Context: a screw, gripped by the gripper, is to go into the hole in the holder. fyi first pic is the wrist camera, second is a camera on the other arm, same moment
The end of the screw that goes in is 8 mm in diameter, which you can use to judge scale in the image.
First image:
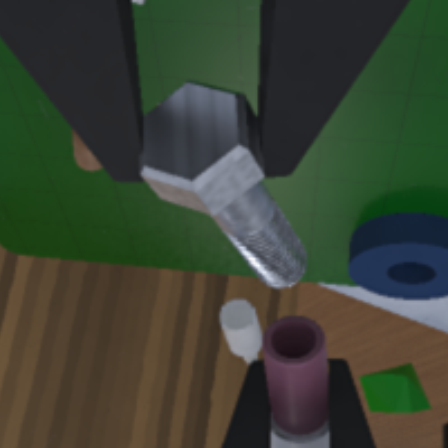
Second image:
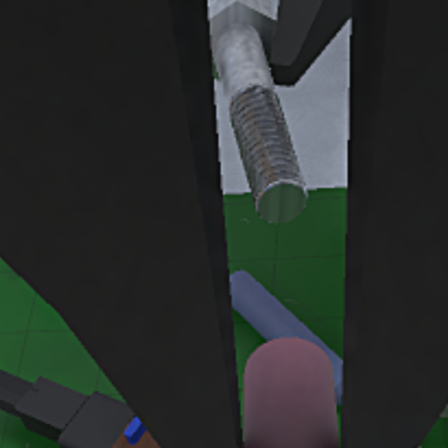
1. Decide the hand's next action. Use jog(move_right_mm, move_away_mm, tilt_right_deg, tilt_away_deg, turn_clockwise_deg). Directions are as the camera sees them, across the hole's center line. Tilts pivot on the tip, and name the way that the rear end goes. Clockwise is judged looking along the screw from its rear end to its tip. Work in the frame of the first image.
jog(0.6, 7.5, 12, 17, 0)
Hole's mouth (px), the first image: (293, 339)
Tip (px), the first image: (282, 263)
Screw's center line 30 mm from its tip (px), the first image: (217, 170)
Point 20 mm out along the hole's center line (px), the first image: (286, 267)
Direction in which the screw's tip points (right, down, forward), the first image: [0.32, 0.36, 0.88]
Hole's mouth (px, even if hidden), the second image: (288, 373)
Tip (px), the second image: (282, 203)
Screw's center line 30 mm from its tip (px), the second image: (239, 58)
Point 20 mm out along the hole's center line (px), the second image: (284, 287)
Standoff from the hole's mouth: 29.6 mm
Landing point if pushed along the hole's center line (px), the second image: (287, 322)
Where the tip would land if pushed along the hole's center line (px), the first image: (293, 374)
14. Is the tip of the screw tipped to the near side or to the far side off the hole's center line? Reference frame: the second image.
Far side
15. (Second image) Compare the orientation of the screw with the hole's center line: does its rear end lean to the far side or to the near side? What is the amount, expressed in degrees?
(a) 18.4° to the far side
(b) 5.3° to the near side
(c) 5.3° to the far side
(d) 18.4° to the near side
d
